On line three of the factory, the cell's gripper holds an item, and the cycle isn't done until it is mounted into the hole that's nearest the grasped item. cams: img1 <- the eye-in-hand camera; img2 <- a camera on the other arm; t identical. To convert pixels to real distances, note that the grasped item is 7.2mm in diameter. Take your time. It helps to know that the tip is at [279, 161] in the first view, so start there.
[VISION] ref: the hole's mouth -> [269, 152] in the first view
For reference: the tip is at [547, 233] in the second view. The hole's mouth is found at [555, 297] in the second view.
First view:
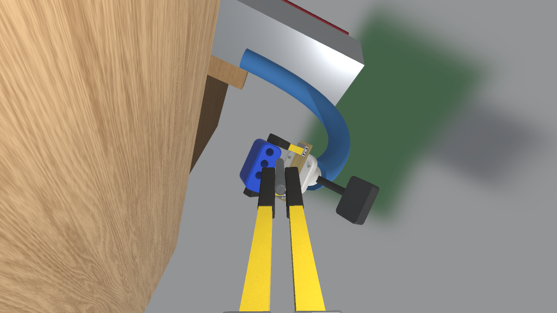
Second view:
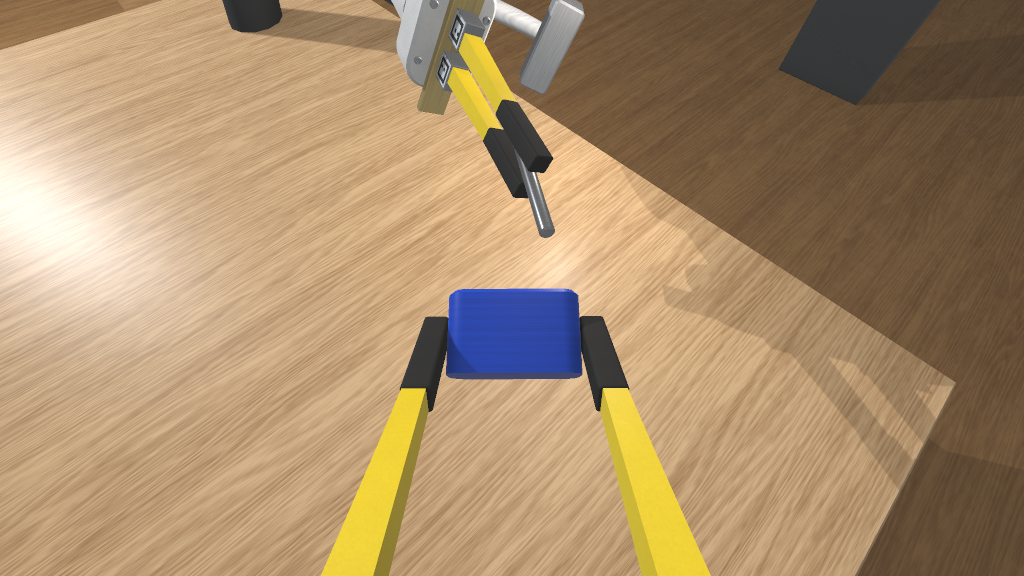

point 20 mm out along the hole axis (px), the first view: [276, 156]
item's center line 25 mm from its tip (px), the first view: [280, 169]
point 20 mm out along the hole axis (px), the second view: [554, 253]
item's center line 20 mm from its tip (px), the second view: [537, 202]
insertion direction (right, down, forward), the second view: [0.00, 0.95, -0.31]
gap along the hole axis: 28.6 mm
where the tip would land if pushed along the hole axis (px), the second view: [549, 295]
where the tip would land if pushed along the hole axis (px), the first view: [270, 155]

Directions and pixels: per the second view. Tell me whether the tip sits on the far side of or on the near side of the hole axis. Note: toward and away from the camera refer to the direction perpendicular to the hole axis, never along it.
near side

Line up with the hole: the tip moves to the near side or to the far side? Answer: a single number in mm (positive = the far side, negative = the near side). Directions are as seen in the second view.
2.1

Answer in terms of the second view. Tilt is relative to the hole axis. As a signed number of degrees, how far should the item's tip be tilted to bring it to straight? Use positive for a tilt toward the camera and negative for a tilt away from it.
-17°

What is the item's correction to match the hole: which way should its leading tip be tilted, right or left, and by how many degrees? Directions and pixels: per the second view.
Left, 12 degrees

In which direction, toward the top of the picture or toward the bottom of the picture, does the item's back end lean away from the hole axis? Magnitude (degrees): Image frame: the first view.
2 degrees down
